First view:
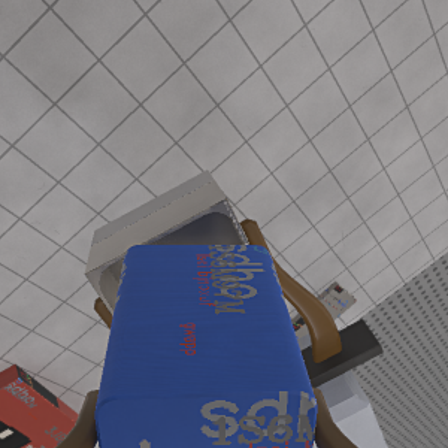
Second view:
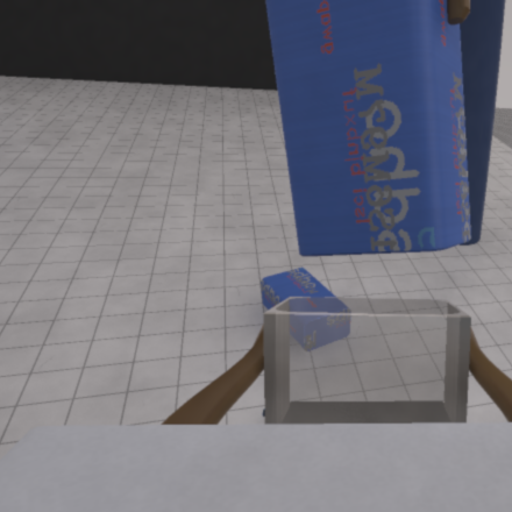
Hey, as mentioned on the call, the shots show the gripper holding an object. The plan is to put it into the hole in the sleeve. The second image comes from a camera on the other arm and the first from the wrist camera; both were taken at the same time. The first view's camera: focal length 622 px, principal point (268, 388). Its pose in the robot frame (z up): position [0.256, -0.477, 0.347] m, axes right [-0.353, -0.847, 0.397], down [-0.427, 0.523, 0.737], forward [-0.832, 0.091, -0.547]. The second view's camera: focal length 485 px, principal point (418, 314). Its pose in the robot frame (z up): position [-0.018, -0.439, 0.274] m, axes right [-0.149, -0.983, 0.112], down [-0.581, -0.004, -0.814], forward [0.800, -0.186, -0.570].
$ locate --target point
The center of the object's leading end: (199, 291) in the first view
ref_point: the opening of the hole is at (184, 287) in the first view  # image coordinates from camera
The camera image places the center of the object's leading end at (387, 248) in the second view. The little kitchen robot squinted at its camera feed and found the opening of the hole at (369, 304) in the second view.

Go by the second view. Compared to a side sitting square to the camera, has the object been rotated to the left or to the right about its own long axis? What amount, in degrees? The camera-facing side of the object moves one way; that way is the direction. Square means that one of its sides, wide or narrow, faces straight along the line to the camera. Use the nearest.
Left, 26°

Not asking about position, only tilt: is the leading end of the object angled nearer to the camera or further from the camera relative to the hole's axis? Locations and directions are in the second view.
Further

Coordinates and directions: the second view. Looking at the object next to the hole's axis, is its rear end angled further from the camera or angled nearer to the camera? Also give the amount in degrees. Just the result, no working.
Nearer, 5°

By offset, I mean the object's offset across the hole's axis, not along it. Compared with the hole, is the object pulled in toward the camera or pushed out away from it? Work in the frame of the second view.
Pushed out

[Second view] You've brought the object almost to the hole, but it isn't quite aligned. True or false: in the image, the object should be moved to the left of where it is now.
True

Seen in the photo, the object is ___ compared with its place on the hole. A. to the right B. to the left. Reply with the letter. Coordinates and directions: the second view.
A

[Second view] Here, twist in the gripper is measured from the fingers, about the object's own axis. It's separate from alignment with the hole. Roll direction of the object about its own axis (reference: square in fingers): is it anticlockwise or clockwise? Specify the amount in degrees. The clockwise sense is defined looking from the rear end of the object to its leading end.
0°

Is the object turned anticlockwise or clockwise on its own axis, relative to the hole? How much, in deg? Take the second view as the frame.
Clockwise, 27°

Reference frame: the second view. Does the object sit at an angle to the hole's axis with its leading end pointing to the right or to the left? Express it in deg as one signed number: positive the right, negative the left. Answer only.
7

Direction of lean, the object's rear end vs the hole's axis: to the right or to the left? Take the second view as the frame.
Left
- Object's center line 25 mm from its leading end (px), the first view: (201, 329)
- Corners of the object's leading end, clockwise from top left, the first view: (125, 245), (270, 246), (265, 332), (132, 334)
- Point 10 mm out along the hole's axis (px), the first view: (186, 296)
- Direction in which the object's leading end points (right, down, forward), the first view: [-0.12, -0.56, 0.82]
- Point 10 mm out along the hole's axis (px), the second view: (370, 271)
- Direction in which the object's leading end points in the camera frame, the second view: [0.08, 0.97, 0.22]
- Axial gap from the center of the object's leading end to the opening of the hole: 17.1 mm
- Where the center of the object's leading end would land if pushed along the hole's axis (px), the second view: (386, 304)
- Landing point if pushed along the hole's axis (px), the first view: (194, 275)

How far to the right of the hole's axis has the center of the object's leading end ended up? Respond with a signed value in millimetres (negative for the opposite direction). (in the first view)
4.4
